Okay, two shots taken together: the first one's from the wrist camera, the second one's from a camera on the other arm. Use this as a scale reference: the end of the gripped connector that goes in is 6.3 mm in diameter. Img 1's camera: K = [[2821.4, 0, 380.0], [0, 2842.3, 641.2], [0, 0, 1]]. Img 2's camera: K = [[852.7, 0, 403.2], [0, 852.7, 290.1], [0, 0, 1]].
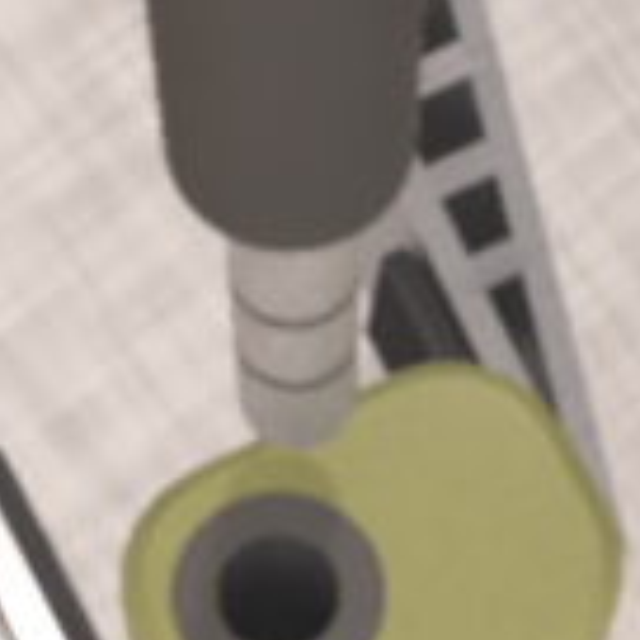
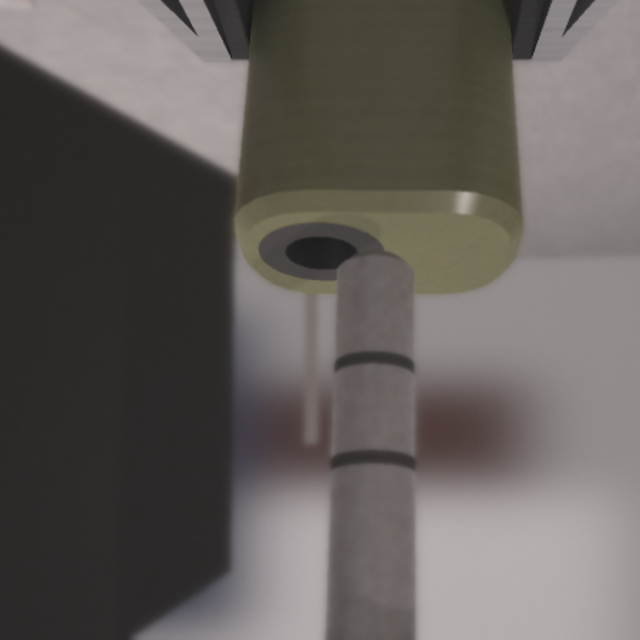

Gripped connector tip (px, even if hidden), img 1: (297, 400)
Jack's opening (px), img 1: (278, 594)
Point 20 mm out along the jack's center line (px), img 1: (270, 460)
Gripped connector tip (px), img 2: (375, 262)
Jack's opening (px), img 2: (322, 253)
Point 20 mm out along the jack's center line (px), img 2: (312, 466)
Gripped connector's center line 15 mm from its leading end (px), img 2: (373, 440)
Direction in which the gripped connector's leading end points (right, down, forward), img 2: [0.00, -0.91, 0.42]
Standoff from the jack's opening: 4.8 mm
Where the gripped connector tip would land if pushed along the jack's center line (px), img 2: (376, 212)
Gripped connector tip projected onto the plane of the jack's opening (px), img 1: (298, 433)
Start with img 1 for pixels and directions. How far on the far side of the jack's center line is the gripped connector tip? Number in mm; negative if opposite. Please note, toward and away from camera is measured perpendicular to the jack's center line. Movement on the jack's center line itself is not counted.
9.2
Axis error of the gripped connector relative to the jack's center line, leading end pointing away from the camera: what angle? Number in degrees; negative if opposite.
0
